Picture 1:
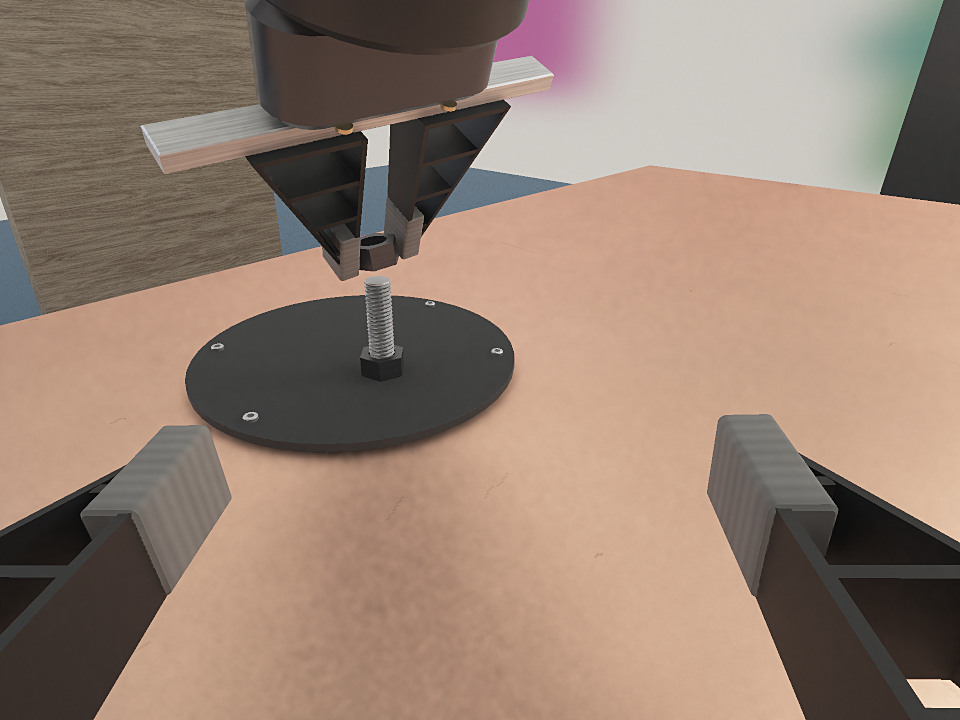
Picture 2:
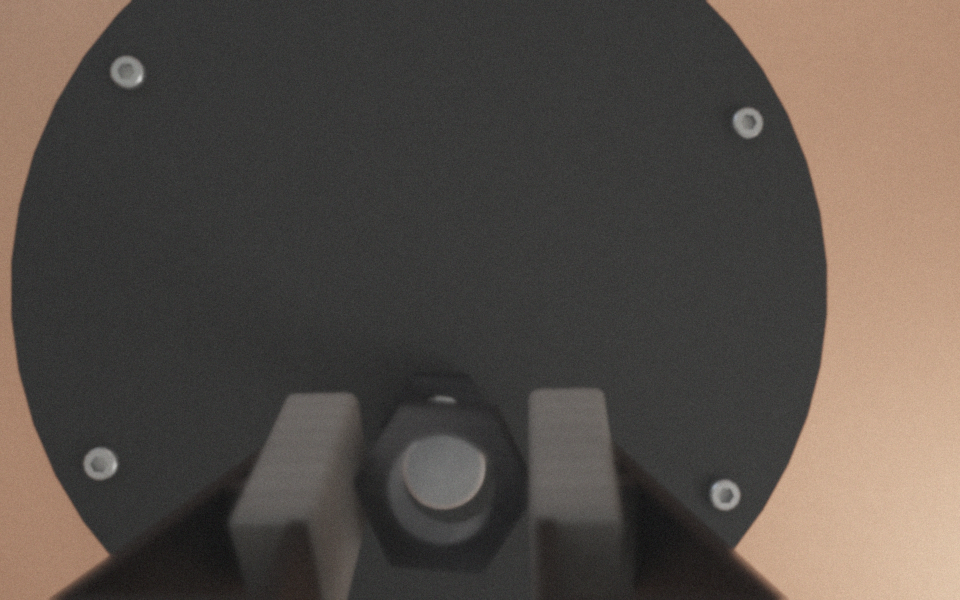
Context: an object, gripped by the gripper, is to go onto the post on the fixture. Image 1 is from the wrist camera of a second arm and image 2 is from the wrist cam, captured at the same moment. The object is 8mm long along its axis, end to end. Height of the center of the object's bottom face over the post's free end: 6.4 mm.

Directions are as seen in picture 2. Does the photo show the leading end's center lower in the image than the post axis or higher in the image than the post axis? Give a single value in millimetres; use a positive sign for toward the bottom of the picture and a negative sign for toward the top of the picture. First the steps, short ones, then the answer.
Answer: Leading end at [450, 474], post at [444, 468]
Gap along the axis ≈ 6.4 mm
Pushed straight on, it lands at [449, 462]
Its miss has a component of 5.4 px toward the top of the picture
Scale that way ≈ 8.48 px/mm
Offset = 5.4 / 8.48 = 0.6 mm
So: -0.6

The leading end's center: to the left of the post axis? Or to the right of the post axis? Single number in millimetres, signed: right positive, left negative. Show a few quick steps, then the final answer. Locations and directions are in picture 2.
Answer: Leading end at [450, 474], post at [444, 468]
Gap along the axis ≈ 6.4 mm
Pushed straight on, it lands at [449, 462]
Its miss has a component of 5.0 px right
Scale that way ≈ 8.48 px/mm
Offset = 5.0 / 8.48 = 0.6 mm
So: 0.6

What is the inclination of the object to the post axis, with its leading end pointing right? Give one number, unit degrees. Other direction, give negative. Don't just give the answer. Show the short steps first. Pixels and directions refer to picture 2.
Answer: Leading end at [450, 474]
10 mm back along its center line: [439, 492]
If it were straight, that would be at [454, 495]
The difference has a component of 14.6 px left
At about 10.23 px/mm, that's 14.6 / 10.23 = 1.4 mm
Its rear end leans asin(1.4 / 10) = 8° that way, so its leading end points right
So: 8

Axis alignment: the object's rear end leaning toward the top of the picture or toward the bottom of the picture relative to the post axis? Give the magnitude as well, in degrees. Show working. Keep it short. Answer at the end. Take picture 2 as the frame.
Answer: Leading end at [450, 474]
10 mm back along its center line: [439, 492]
If it were straight, that would be at [454, 495]
The difference has a component of 3.3 px toward the top of the picture
At about 10.24 px/mm, that's 3.3 / 10.24 = 0.3 mm
Its rear end leans asin(0.3 / 10) = 2° that way, so its leading end points toward the bottom of the picture
So: Up, 2°
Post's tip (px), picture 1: [377, 279]
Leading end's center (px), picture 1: [376, 262]
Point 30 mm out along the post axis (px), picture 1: [372, 198]
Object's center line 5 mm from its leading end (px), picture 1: [374, 249]
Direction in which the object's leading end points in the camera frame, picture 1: [0.11, 0.86, 0.50]
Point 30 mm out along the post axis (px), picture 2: [452, 543]
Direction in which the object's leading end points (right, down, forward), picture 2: [0.07, 0.04, 1.00]
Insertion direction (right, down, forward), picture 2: [-0.07, 0.01, 1.00]
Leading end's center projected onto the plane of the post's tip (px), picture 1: [378, 279]

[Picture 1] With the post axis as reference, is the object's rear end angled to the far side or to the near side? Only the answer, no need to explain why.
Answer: Near side

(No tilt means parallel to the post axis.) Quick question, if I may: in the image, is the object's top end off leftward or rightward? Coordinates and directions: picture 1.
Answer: It is off 8° leftward.

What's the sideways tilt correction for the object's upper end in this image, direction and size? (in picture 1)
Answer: Right, 8°
